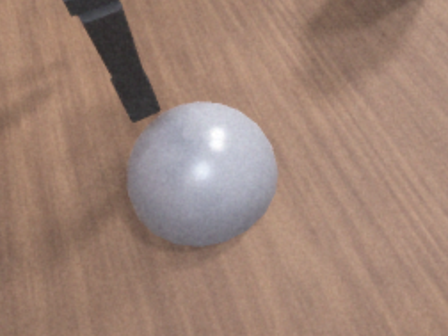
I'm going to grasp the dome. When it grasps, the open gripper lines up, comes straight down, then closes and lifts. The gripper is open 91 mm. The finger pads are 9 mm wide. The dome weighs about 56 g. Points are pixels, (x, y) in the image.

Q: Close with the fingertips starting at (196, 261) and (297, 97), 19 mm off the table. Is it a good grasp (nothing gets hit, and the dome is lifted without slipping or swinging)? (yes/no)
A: no
